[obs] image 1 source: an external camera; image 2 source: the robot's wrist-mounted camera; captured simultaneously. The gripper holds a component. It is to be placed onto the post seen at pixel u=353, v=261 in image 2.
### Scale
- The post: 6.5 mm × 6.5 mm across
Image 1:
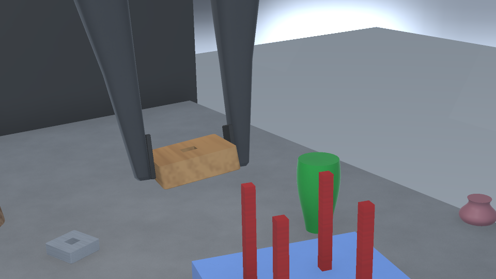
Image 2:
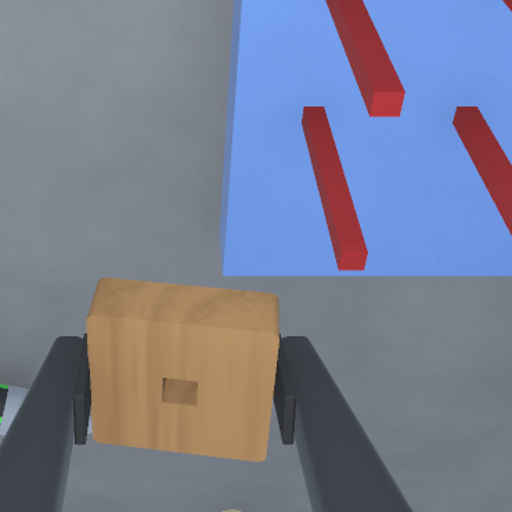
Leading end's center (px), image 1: [193, 171]
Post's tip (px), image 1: [280, 217]
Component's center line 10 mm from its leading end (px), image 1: [189, 151]
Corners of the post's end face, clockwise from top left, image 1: [272, 216], [284, 214], [289, 219], [277, 221]
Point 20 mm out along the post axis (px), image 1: [280, 181]
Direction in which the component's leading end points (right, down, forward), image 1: [0.18, 0.96, 0.23]
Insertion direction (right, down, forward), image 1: [0.02, 0.95, 0.31]
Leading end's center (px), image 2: [185, 350]
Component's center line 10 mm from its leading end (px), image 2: [180, 387]
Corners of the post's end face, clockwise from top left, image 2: [342, 252], [368, 252], [364, 270], [338, 270]
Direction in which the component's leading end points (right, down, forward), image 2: [0.13, -0.47, 0.87]
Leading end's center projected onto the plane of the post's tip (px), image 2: [182, 248]
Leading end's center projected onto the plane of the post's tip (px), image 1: [195, 227]
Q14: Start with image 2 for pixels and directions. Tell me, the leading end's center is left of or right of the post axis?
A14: Left
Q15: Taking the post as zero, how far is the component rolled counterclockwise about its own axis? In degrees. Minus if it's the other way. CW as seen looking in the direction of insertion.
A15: 0
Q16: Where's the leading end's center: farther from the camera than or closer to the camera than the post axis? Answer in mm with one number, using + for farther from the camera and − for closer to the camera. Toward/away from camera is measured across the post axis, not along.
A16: -13
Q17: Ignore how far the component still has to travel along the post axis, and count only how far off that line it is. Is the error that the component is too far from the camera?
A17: No
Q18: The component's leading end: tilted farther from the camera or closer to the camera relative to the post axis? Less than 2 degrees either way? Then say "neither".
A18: Farther
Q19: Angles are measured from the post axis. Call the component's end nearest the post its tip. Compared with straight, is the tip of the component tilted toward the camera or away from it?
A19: The tip is tilted 9° away from the camera.
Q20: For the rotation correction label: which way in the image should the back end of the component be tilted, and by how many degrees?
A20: Right, 6°
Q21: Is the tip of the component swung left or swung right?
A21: It's swung right.
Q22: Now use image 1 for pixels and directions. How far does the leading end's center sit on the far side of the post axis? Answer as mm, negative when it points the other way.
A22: -9
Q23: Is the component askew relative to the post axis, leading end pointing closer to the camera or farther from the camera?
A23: Closer
